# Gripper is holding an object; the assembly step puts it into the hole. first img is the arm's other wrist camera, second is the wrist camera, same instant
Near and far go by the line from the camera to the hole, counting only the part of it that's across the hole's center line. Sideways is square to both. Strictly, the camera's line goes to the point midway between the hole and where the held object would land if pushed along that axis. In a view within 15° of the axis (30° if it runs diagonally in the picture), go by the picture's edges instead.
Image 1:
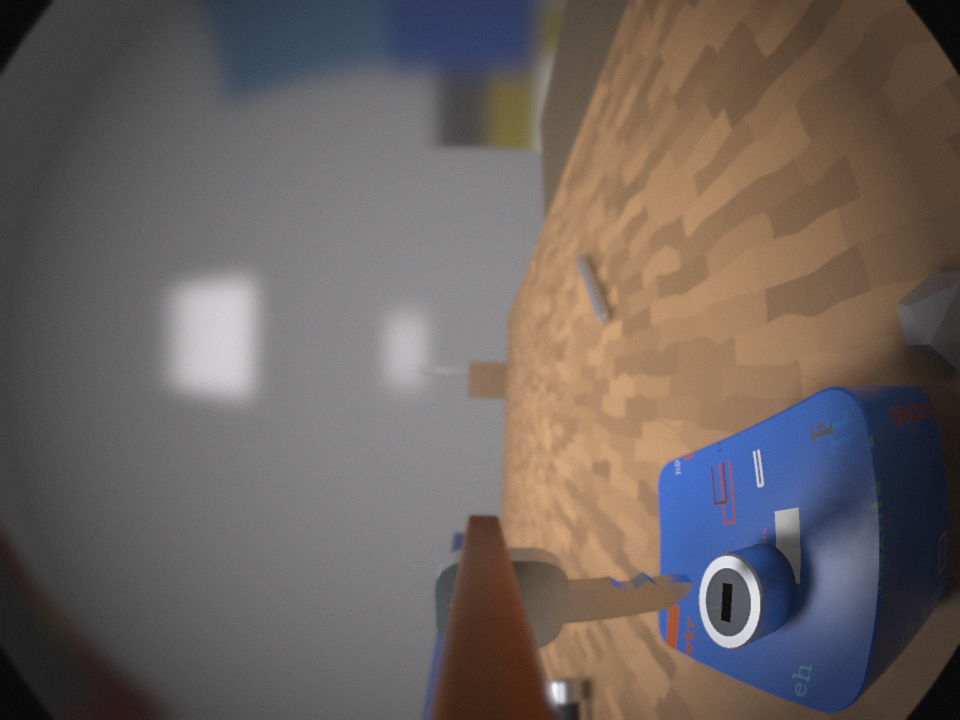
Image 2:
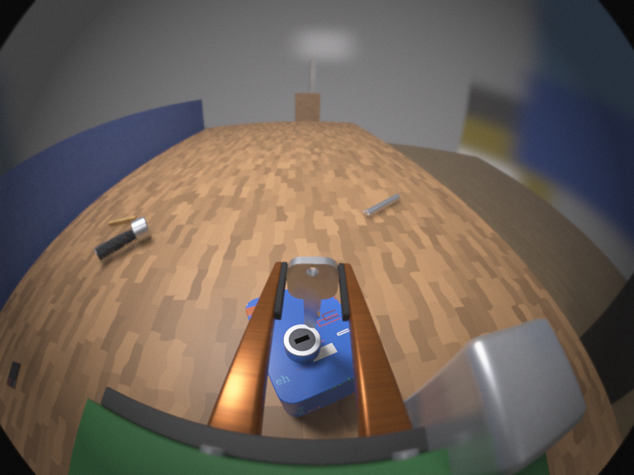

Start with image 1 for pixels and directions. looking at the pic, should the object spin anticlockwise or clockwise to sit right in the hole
anticlockwise
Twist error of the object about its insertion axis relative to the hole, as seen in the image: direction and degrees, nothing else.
clockwise 26°
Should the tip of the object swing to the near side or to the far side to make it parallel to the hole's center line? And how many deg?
Far side, 1 degree
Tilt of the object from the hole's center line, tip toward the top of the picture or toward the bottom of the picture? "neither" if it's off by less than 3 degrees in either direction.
neither
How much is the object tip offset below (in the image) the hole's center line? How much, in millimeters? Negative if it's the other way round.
-5.5
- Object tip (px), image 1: [687, 583]
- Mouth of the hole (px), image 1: [726, 602]
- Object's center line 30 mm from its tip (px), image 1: [505, 604]
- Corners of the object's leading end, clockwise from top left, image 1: [685, 574], [693, 582], [689, 592], [682, 584]
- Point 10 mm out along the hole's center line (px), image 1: [680, 616]
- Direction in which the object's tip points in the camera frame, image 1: [1.00, 0.03, -0.03]
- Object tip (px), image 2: [312, 325]
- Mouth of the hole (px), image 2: [302, 339]
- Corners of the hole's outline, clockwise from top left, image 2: [293, 339], [307, 334], [310, 339], [296, 344]
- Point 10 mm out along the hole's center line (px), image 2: [301, 329]
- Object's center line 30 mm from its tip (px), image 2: [312, 280]
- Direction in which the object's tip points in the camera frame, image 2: [-0.02, 0.82, 0.57]
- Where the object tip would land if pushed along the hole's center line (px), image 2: [312, 334]
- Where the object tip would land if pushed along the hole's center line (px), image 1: [726, 573]
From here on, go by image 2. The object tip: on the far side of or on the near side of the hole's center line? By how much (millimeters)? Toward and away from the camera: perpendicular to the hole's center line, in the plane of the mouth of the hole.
Far side, 2.7 mm
